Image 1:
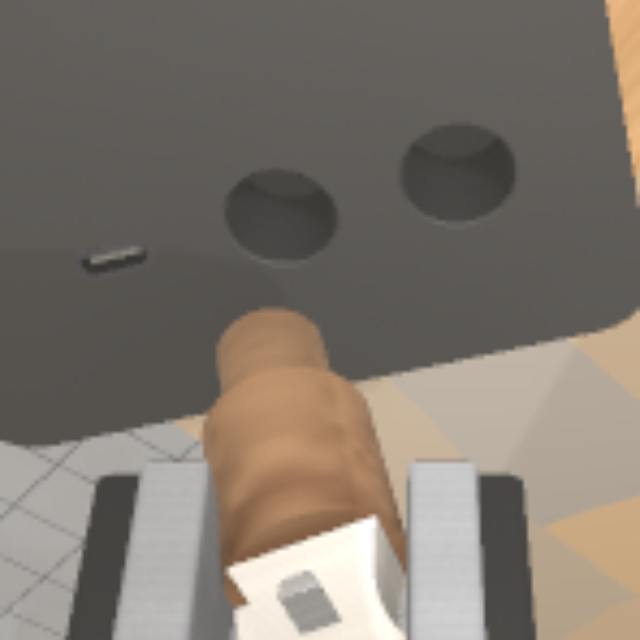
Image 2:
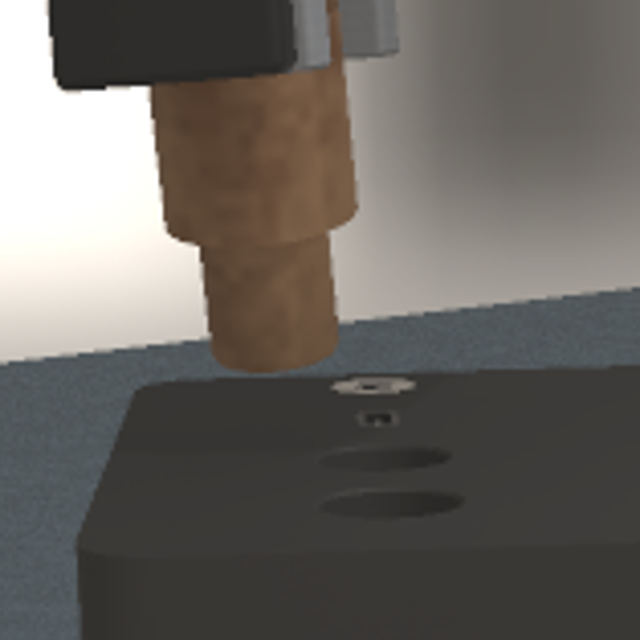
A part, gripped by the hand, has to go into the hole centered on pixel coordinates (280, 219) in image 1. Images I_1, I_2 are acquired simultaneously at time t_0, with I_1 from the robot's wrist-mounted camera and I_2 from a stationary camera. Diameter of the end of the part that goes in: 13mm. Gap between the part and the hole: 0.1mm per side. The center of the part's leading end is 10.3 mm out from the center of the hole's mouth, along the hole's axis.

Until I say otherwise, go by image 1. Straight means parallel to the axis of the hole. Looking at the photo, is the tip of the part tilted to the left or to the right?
To the left.
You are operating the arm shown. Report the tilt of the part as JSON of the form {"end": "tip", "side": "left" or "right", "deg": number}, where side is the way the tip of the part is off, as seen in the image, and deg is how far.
{"end": "tip", "side": "left", "deg": 12.2}
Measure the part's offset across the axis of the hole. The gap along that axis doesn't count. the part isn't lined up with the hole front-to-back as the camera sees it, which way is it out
back, away from the camera
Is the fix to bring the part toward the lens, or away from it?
Toward the lens, 11.4 mm.
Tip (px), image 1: (269, 348)
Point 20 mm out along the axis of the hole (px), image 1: (269, 329)
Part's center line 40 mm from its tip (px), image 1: (327, 614)
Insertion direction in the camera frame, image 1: [0.00, -0.74, 0.67]
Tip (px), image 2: (275, 350)
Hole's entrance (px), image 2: (383, 457)
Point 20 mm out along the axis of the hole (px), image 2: (377, 256)
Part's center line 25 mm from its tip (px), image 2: (249, 110)
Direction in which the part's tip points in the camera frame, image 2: [0.10, 0.94, 0.32]
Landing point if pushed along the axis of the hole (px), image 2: (279, 451)
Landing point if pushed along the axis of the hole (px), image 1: (275, 294)
